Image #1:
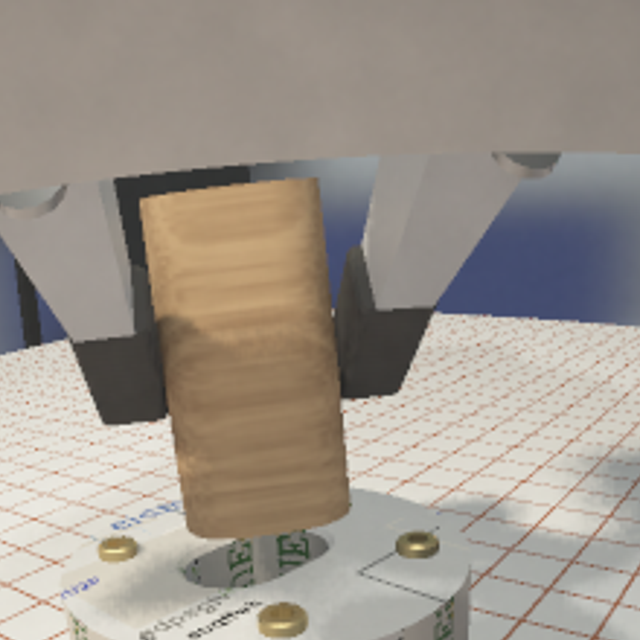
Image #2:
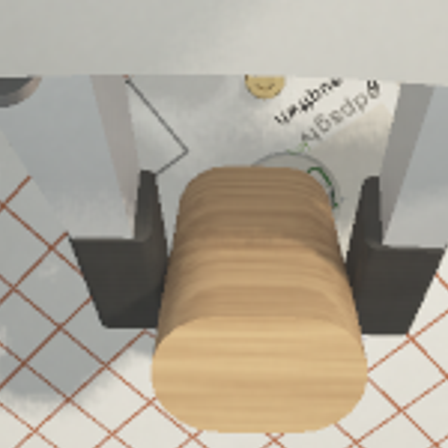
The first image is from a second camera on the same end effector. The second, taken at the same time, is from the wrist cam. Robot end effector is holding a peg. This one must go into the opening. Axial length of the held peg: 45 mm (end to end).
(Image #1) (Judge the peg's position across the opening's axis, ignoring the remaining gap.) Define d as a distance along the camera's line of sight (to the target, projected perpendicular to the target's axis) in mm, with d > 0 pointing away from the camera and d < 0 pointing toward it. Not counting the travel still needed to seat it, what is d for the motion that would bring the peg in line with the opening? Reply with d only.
3.4
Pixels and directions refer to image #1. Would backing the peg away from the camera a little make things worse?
No
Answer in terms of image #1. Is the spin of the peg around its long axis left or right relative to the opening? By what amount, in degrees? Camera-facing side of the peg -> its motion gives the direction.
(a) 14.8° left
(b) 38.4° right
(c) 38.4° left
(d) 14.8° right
c
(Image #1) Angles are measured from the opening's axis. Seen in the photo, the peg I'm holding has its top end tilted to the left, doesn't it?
Yes
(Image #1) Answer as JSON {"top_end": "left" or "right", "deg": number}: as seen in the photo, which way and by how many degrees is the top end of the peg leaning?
{"top_end": "left", "deg": 2.5}
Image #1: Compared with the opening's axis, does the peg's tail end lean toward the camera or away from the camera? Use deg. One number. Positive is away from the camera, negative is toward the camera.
+0.7
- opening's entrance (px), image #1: [257, 552]
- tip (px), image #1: [268, 514]
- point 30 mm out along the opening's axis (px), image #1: [240, 352]
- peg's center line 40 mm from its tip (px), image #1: [233, 228]
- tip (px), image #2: [254, 212]
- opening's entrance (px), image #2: [266, 216]
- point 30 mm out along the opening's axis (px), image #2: [262, 302]
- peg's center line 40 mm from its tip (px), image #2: [258, 350]
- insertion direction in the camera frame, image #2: [0.02, -0.56, 0.83]
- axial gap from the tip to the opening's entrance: 0.71 cm
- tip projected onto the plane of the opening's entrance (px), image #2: [255, 195]
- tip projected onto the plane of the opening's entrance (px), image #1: [272, 560]
